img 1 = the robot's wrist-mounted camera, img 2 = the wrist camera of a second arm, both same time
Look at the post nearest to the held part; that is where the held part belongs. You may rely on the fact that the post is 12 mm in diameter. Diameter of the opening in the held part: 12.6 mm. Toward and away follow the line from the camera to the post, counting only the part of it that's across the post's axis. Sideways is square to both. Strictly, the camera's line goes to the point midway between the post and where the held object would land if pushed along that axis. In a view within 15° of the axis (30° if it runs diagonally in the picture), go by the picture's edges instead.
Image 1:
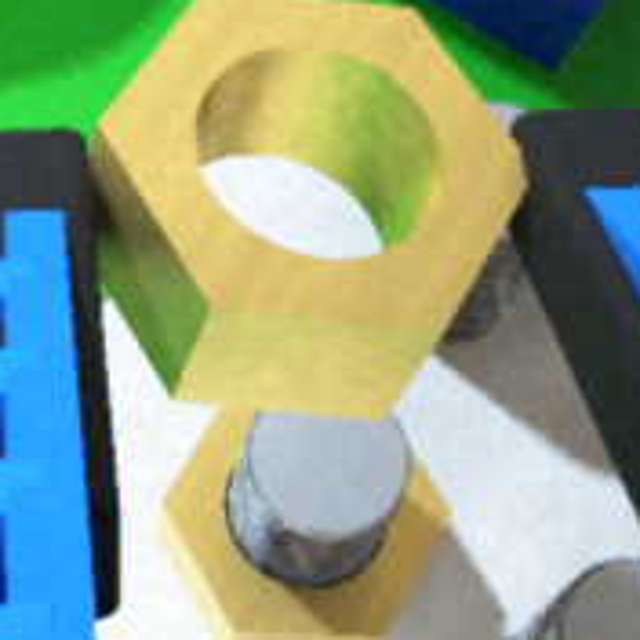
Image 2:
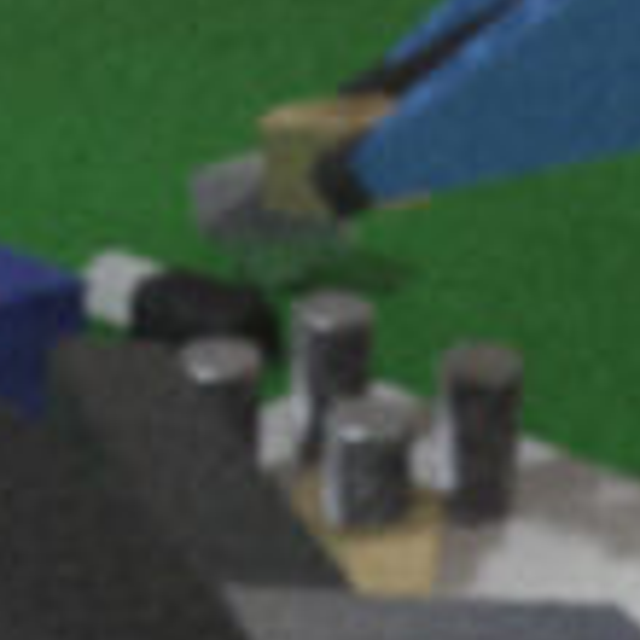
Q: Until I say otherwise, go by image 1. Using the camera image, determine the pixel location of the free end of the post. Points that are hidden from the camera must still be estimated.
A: [329, 455]
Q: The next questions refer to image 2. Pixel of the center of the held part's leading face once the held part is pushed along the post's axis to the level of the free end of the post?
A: [351, 438]
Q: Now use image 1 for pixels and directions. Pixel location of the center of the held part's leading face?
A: [271, 252]
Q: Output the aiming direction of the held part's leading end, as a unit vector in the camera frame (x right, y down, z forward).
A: [-0.14, 0.55, 0.82]
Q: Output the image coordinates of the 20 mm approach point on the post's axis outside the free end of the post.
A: [374, 353]
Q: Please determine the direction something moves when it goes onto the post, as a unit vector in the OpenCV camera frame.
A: [-0.01, 0.46, 0.89]
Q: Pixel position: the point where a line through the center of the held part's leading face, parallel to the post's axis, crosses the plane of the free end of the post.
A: [224, 436]
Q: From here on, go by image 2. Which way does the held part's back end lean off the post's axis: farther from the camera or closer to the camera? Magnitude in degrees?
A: farther, 9°
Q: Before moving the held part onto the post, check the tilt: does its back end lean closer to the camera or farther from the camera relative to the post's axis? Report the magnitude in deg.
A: farther, 9°
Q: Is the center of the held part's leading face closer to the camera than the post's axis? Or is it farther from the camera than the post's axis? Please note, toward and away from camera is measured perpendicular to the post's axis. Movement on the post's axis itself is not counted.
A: closer
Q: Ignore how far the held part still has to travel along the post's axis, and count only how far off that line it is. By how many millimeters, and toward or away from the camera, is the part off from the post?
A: 7.0 mm toward the camera.
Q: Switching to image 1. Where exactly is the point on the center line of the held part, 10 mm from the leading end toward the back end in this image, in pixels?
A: [318, 149]
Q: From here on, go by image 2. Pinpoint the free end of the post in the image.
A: [369, 414]
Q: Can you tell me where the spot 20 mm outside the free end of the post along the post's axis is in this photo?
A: [373, 267]
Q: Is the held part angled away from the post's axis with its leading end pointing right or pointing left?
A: right
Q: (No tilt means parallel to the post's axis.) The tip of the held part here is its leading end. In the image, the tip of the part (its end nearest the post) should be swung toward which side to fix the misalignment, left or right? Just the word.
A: left
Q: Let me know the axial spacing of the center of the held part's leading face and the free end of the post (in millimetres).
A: 31.6 mm
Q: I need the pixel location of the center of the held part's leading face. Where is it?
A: [355, 196]
